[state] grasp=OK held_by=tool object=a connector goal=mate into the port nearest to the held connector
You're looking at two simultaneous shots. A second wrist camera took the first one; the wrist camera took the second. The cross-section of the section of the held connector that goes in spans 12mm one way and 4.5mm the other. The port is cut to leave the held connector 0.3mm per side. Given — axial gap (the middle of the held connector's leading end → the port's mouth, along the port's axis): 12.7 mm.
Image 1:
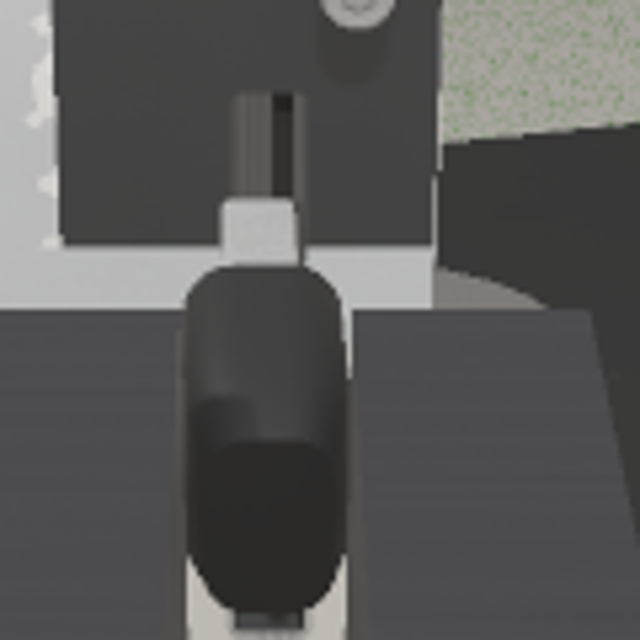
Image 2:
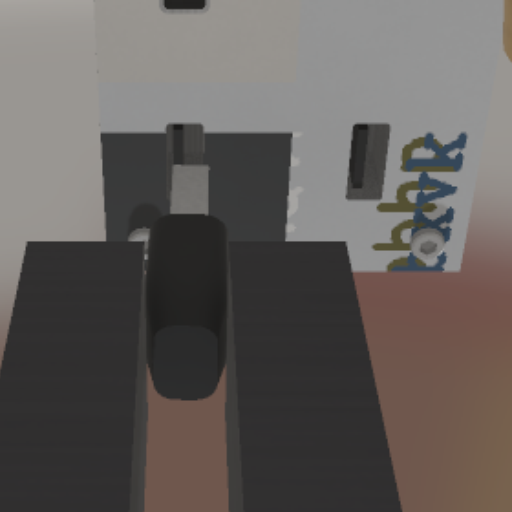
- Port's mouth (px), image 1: (270, 182)
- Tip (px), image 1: (258, 286)
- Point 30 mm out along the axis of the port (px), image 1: (270, 369)
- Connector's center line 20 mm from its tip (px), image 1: (264, 433)
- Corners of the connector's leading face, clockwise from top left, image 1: (222, 199), (293, 199), (292, 370), (223, 370)
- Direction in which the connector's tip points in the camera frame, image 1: [-0.02, -0.47, 0.88]
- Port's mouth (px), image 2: (184, 162)
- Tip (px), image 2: (190, 204)
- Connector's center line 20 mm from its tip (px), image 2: (187, 302)
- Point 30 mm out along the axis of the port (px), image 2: (184, 305)
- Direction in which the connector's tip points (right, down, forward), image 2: [0.02, -0.62, 0.78]
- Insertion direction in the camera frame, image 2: [0.00, -0.64, 0.76]
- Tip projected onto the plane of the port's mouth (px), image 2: (190, 148)
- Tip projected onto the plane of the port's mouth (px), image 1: (258, 213)
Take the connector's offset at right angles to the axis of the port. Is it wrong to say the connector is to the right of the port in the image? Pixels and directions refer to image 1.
Yes
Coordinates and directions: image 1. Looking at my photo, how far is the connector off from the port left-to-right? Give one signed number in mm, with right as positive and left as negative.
-0.8 mm
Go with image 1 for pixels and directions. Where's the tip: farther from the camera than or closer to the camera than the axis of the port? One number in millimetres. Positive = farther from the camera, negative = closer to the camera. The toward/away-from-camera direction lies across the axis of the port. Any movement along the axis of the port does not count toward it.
2.3
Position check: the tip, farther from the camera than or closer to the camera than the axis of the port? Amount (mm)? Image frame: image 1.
2.3 mm farther
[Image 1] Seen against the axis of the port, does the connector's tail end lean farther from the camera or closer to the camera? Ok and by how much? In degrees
2° farther
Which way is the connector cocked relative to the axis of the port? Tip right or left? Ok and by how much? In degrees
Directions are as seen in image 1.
1° left
